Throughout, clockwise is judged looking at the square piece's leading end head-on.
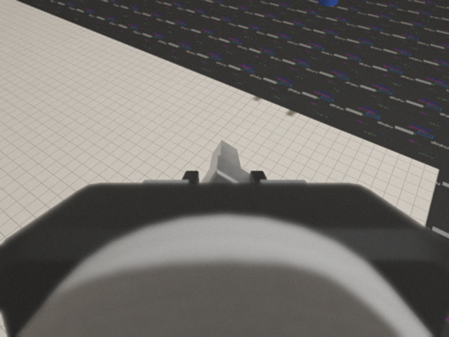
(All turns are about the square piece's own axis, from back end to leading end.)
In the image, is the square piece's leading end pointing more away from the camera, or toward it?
away
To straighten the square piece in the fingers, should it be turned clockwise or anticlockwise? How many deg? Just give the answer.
clockwise, 31 degrees
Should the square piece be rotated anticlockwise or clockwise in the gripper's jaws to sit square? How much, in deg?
clockwise, 31 degrees
